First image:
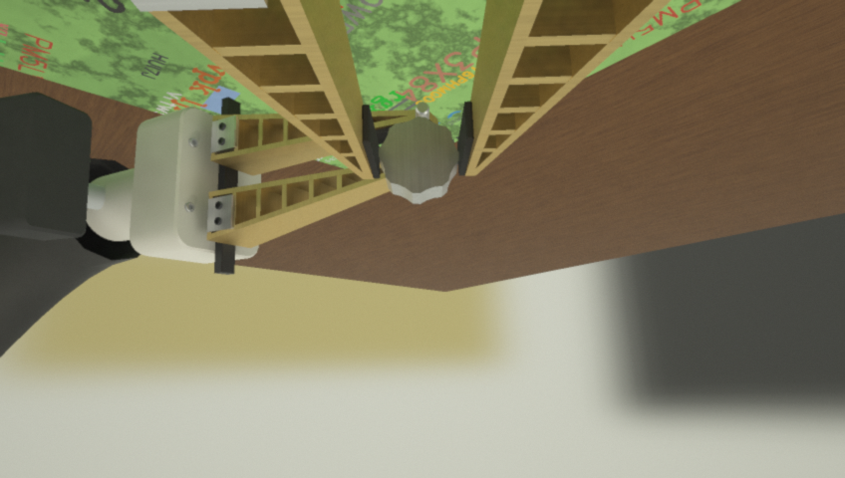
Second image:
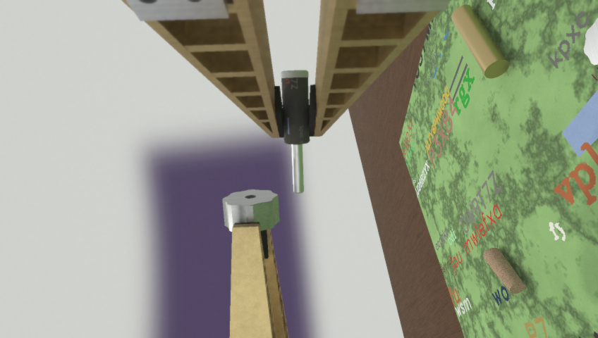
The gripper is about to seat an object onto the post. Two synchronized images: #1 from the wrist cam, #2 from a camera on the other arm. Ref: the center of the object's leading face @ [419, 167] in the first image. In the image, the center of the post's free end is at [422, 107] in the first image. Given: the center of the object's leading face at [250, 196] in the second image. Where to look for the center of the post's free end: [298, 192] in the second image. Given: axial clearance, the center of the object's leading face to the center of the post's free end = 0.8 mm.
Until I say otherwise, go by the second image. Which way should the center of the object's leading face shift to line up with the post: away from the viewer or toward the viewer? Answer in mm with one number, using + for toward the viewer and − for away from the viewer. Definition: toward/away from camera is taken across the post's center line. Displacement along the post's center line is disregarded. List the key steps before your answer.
The second image: leading end at [250, 196], post at [298, 192]
The first image: leading end at [419, 167], post at [422, 107]
Let g be the gap along the axis, d the offset away from the second image's camera, and s the offset to the right in the second image
s ≈ -23.8 mm
In the second image it looks 1.4 mm out along the axis: 0.96 g - 0.29 d - 0.02 s = 1.4
In the first image it looks -1.0 mm across the axis (right is positive): 1.0 d + 0.03 s = -1.0
Solving: g = 0.9 mm, d = -0.3 mm
=> -0.3
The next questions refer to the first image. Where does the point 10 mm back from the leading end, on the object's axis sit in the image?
[418, 158]
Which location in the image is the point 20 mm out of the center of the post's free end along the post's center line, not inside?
[422, 80]
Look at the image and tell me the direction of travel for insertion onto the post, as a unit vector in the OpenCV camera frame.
[0.00, 0.19, 0.98]
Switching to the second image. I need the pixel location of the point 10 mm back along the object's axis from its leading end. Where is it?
[251, 216]
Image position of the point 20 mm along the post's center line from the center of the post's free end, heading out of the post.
[300, 230]
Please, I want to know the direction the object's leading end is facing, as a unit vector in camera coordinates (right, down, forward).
[-0.04, -0.98, -0.22]
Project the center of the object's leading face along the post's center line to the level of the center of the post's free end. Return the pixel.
[250, 195]
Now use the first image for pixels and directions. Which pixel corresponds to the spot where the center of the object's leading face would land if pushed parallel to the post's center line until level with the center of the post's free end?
[419, 168]
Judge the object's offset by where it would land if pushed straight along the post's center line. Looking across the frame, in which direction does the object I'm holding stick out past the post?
To the left.
